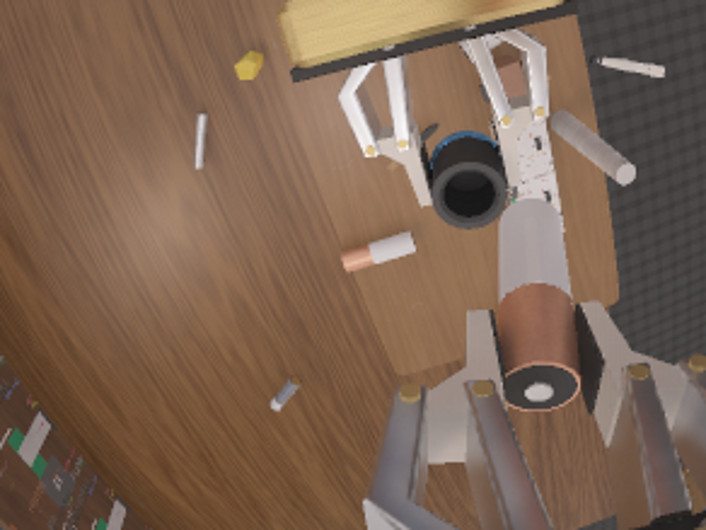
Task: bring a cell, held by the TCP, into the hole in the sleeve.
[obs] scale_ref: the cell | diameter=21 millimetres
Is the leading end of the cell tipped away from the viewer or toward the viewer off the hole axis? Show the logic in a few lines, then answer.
If it were straight, the cell would be seen about 32° from end-on
It's seen about 36° from end-on
Its rear end leans 36 - 32 = 4° away from the viewer, so its leading end points toward the viewer
Answer: Toward

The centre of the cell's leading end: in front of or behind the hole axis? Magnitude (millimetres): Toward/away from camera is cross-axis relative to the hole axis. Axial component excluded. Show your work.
Leading end at (530, 222), hole at (469, 196)
Gap along the axis ≈ 49.4 mm
Pushed straight in, it lands at (514, 162)
Its miss has a component of 26.0 px toward the viewer
Scale that way ≈ 2.08 px/mm
Offset = 26.0 / 2.08 = 12.5 mm
Answer: In front, 12.5 mm
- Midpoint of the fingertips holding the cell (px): (532, 333)
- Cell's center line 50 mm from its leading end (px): (536, 330)
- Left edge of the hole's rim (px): (443, 201)
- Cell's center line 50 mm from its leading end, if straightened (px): (553, 318)
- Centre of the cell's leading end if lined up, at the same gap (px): (474, 262)
